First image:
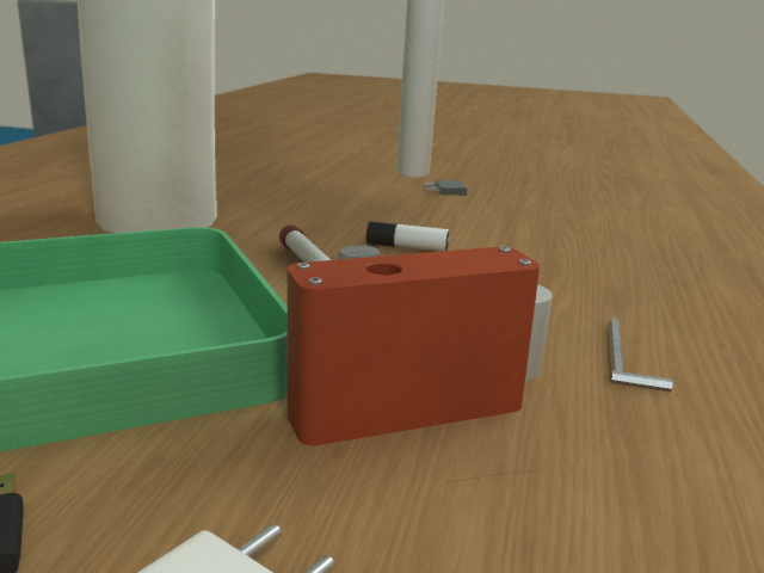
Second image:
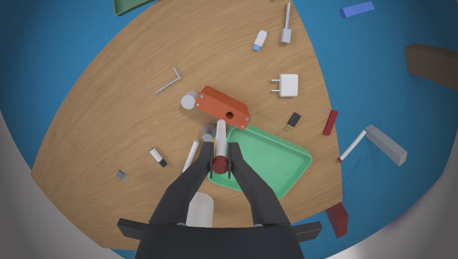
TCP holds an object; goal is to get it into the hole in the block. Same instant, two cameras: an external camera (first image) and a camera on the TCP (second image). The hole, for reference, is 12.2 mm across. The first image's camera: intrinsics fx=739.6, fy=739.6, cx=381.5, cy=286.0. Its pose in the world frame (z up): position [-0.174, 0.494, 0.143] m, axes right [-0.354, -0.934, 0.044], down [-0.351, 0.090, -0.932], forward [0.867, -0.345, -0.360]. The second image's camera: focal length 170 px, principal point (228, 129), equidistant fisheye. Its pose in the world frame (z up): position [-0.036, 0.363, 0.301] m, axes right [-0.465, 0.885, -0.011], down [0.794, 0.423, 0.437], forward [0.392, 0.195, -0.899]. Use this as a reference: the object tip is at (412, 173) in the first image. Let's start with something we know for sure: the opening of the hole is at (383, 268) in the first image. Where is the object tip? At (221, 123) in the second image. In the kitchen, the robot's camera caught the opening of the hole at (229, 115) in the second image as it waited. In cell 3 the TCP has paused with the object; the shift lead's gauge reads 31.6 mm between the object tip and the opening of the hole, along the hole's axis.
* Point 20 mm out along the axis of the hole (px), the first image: (386, 211)
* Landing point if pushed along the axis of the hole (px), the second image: (222, 114)

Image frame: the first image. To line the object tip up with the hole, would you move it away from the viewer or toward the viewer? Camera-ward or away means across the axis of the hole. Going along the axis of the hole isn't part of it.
Toward

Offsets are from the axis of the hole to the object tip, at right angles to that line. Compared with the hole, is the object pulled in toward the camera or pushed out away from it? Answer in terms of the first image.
Pushed out
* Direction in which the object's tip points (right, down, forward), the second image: [-0.03, -0.39, 0.92]

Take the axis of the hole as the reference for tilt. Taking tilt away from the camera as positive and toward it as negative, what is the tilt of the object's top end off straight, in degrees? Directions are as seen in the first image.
-3.8°

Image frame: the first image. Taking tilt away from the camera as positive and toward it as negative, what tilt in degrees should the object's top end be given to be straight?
+3.8°

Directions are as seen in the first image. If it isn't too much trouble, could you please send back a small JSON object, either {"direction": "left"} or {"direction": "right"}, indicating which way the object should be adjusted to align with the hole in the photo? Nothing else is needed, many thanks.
{"direction": "left"}
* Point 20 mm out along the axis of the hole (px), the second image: (229, 120)
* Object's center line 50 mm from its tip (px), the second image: (220, 139)
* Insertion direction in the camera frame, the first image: [-0.04, 0.93, 0.36]
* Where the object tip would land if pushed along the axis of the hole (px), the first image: (407, 262)
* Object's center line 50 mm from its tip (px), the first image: (424, 16)

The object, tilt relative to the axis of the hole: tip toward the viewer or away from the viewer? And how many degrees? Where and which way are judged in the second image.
Away, 3.2 deg

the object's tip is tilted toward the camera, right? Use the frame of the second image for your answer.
no
